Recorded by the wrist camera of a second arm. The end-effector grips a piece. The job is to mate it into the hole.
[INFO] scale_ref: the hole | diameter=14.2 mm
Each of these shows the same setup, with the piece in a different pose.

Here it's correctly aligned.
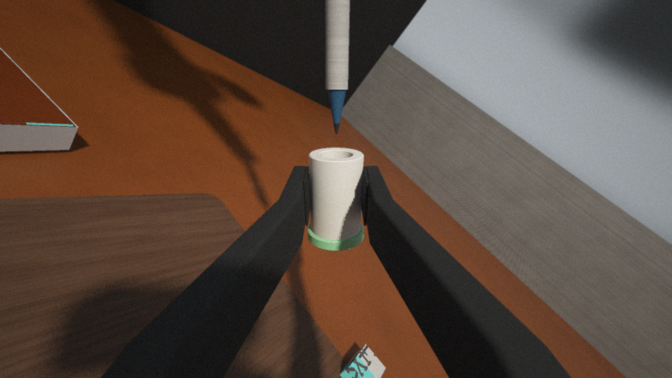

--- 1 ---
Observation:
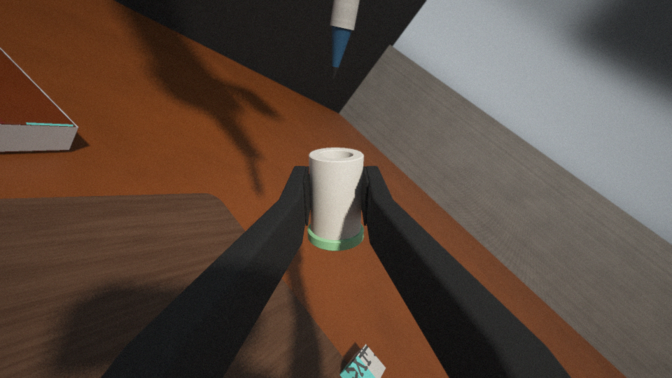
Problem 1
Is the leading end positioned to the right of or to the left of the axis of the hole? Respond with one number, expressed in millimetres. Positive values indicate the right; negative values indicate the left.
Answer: -1.4
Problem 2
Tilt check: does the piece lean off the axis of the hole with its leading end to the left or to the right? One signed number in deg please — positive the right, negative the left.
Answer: -10
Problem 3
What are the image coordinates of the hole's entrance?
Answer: [336, 153]
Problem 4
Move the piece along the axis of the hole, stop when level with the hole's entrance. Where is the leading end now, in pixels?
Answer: [332, 154]
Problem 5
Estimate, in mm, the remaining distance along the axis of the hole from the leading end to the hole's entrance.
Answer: 30.0 mm

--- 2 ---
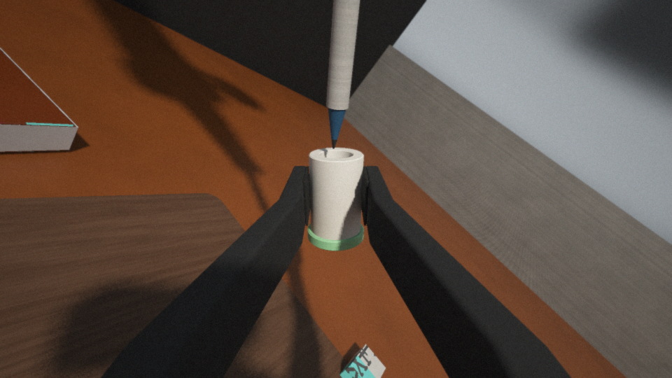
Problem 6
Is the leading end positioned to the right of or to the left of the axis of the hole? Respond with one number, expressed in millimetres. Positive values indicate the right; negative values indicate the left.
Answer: -1.2
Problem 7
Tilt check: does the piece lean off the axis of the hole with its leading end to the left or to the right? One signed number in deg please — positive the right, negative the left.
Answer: -5
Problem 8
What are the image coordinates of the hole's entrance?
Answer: [336, 153]
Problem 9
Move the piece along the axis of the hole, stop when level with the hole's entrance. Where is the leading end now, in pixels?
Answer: [333, 154]
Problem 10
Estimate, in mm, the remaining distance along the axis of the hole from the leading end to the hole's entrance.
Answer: 2.7 mm

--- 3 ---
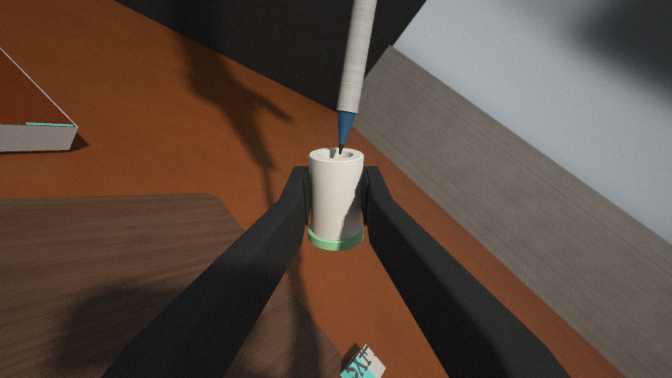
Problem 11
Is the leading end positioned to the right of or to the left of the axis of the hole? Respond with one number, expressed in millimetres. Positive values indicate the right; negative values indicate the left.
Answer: 1.5
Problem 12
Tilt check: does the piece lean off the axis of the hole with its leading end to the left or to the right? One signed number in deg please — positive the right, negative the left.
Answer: -9
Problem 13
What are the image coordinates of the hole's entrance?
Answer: [336, 153]
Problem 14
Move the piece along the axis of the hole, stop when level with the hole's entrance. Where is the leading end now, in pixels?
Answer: [339, 154]
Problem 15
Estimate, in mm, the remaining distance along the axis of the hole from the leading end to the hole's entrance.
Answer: 0.2 mm

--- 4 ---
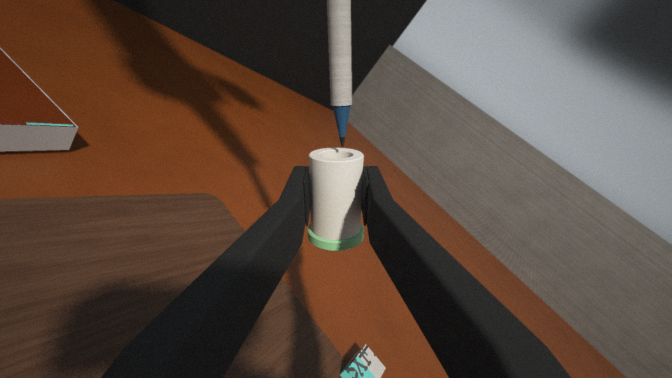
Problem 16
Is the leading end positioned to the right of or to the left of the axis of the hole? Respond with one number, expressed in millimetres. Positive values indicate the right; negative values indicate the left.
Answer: 2.6
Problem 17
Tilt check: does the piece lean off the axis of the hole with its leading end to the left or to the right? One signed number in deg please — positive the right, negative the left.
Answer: 2
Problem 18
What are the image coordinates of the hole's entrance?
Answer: [336, 153]
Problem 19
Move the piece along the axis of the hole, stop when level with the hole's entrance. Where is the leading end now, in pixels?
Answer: [342, 152]
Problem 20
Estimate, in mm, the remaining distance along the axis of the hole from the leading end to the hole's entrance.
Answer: 2.5 mm

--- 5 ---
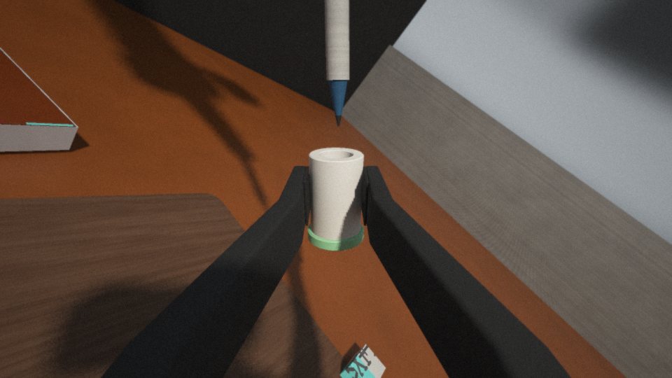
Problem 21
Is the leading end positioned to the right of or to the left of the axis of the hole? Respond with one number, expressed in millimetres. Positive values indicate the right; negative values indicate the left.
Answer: 0.8
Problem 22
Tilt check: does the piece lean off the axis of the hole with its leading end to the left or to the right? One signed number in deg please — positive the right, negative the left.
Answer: 1
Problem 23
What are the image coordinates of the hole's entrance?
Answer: [336, 153]
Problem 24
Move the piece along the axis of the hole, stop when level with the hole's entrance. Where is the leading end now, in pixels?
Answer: [338, 155]
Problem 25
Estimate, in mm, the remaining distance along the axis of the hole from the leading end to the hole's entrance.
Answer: 12.1 mm

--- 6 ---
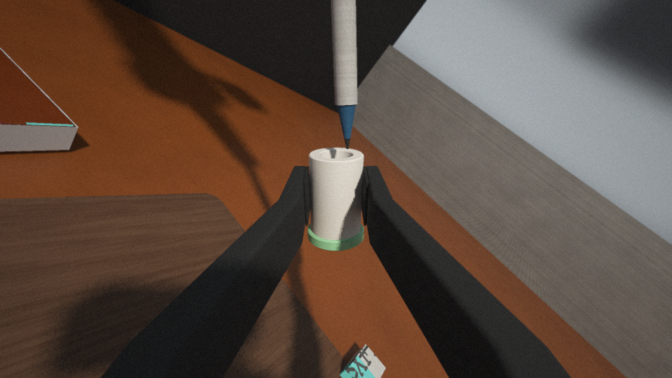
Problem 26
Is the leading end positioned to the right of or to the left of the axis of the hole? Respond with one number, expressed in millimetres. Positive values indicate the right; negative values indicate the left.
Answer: 4.6
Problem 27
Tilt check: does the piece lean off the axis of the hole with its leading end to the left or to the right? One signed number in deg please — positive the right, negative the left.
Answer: 3
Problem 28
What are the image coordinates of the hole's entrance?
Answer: [336, 153]
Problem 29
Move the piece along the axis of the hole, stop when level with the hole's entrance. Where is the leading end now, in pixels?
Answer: [347, 156]
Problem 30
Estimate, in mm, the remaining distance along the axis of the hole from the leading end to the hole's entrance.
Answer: 3.2 mm

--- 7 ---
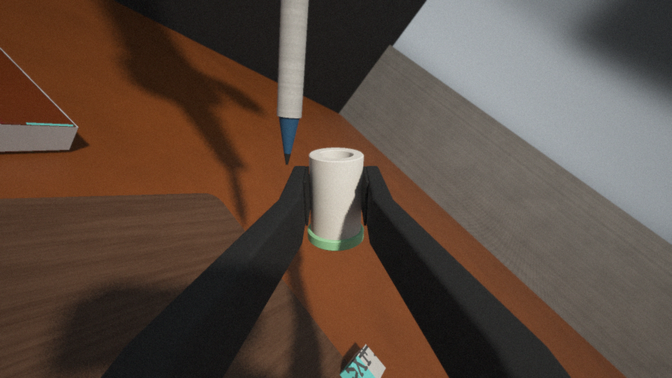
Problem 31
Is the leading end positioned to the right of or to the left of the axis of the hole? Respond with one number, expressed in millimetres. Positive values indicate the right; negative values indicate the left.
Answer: -19.6
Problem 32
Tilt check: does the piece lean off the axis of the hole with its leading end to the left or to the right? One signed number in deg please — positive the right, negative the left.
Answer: -5
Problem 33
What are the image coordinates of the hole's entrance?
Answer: [336, 153]
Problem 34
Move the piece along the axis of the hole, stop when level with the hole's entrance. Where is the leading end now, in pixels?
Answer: [286, 165]
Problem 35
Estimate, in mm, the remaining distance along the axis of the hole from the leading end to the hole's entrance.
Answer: 0.2 mm
